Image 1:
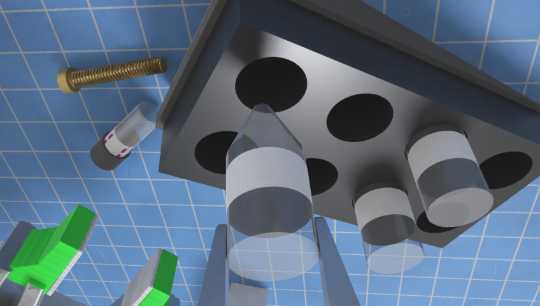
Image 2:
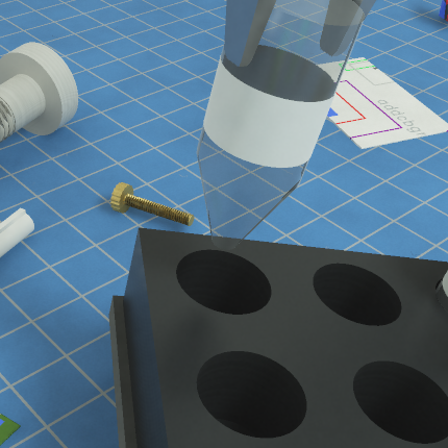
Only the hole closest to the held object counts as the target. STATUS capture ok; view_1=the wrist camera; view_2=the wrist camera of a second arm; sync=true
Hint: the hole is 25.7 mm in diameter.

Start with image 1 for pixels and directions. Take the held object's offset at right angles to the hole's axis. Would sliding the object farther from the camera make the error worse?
No

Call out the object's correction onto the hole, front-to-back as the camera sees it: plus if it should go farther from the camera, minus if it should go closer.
+0.9 mm

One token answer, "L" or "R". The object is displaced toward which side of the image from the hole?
L

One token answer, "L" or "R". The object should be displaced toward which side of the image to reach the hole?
R

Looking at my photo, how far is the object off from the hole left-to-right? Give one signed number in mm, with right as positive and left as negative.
-4.0 mm
